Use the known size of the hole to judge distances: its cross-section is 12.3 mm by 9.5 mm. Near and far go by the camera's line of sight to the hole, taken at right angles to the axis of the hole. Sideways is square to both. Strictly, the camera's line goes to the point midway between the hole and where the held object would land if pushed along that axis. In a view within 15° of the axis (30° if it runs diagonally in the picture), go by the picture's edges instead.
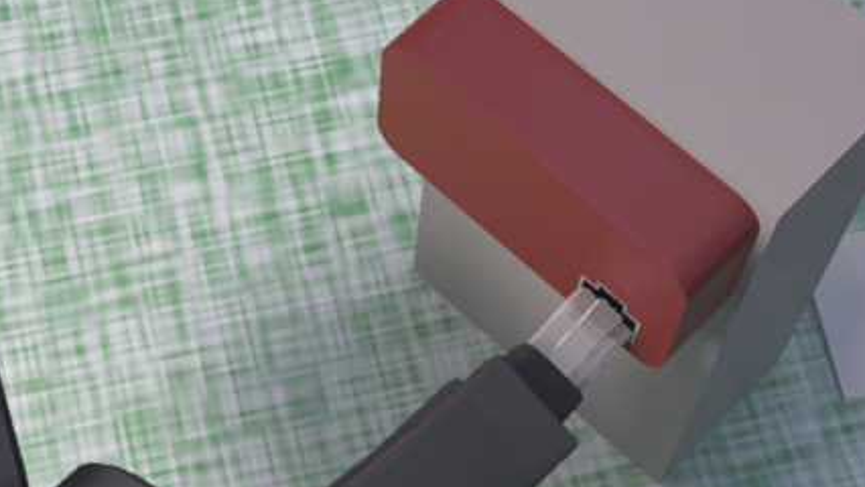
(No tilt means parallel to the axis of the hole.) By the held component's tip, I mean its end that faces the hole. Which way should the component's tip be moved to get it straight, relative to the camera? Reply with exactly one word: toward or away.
away
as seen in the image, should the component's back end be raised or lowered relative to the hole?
it should be raised.
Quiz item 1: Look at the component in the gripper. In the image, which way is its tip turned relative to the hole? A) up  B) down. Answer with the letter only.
A
